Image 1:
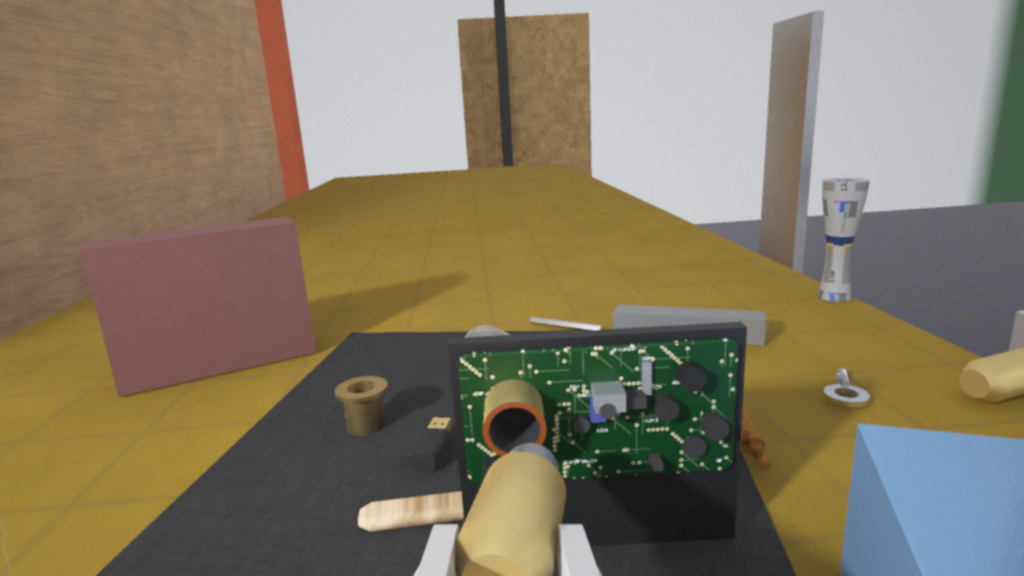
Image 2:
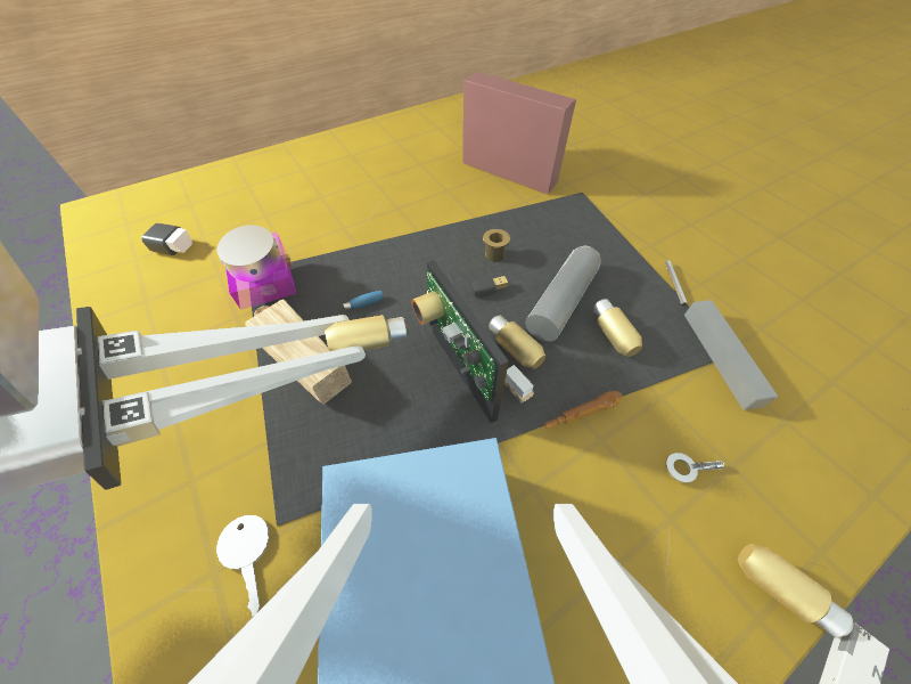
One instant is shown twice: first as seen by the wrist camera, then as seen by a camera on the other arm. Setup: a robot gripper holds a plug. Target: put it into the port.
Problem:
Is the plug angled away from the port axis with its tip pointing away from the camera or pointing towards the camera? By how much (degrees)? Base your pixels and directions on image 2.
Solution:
1.5° towards
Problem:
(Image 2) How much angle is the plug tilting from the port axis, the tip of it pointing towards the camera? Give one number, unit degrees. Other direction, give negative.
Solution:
1.5
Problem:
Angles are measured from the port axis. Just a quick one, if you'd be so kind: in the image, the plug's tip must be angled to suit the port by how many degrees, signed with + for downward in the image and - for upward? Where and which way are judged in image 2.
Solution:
-12.5°
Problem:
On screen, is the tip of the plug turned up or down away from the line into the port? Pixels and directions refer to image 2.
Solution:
down
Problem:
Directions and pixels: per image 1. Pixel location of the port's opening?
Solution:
(514, 430)
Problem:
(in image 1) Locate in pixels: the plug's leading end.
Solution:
(532, 464)
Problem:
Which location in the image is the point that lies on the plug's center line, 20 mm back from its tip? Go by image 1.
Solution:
(520, 503)
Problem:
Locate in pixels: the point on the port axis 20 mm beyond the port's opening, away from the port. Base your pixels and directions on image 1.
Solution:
(516, 470)
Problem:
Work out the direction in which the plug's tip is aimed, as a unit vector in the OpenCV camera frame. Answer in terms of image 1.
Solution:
[0.18, -0.18, 0.97]
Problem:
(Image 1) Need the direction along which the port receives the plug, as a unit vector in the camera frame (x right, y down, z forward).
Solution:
[-0.01, -0.28, 0.96]
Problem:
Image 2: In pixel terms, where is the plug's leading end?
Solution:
(406, 327)
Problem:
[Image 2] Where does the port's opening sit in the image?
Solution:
(417, 312)
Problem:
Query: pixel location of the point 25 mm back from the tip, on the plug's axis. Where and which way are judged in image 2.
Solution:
(368, 333)
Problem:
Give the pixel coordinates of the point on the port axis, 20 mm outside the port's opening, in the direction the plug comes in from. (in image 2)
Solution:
(389, 323)
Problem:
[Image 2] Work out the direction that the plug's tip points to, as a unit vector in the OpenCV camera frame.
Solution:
[0.94, -0.19, 0.28]
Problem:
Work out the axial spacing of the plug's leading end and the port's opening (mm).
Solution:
10.2
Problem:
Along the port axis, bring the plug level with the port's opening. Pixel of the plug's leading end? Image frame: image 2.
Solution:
(421, 321)
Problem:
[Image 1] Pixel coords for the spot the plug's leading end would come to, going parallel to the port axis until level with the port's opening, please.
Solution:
(530, 444)
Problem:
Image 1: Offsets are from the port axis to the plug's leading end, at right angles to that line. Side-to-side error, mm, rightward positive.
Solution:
4.3 mm
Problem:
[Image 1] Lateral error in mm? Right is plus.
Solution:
4.3 mm
